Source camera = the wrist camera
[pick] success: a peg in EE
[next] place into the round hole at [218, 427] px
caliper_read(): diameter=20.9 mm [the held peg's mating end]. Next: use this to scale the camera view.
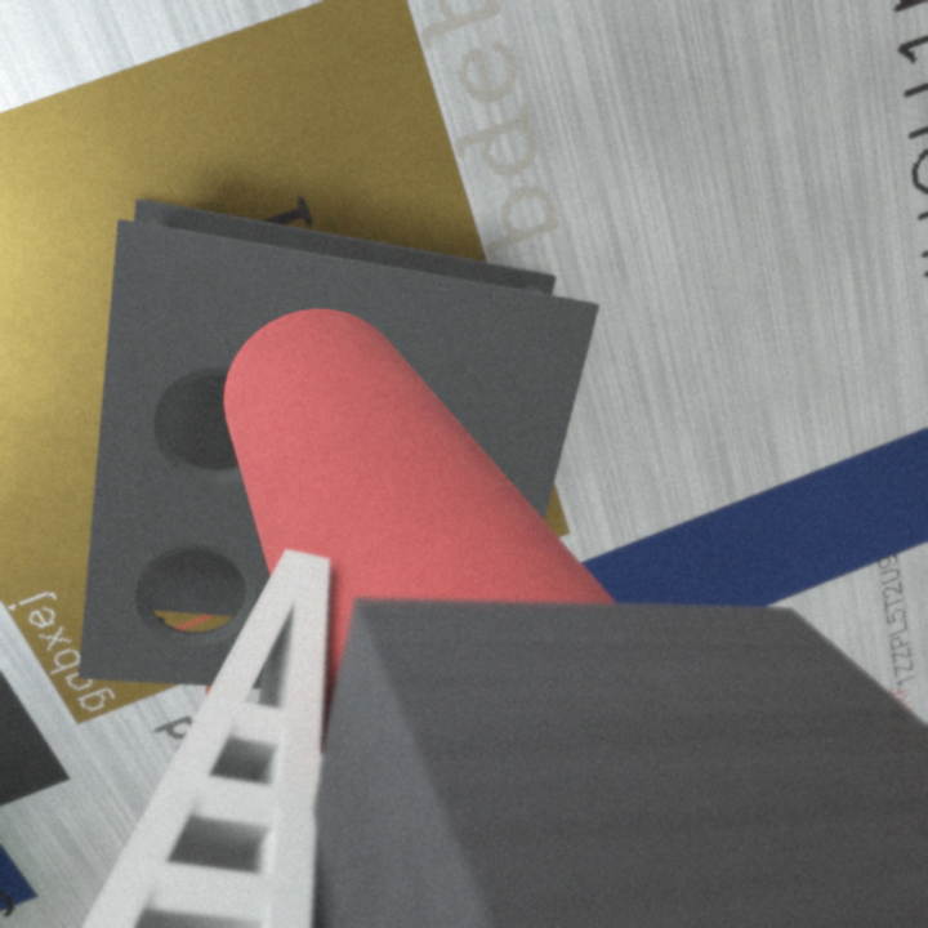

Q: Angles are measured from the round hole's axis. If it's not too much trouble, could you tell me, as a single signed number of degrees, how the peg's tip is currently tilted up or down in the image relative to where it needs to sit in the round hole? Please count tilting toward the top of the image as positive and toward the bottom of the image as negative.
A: +2°

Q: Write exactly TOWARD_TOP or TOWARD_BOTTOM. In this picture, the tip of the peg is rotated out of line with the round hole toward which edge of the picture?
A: TOWARD_TOP

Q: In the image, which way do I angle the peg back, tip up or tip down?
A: Tip down

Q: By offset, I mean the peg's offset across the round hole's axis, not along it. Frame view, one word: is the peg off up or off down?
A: up

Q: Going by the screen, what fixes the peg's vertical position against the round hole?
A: Bring it lower

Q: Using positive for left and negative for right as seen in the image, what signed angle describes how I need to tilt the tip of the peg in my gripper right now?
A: -7°

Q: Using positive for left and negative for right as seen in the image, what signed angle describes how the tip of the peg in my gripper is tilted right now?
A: 7°

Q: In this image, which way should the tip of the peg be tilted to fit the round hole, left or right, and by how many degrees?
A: Right, 7 degrees

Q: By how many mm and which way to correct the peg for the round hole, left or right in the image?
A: 16.4 mm left
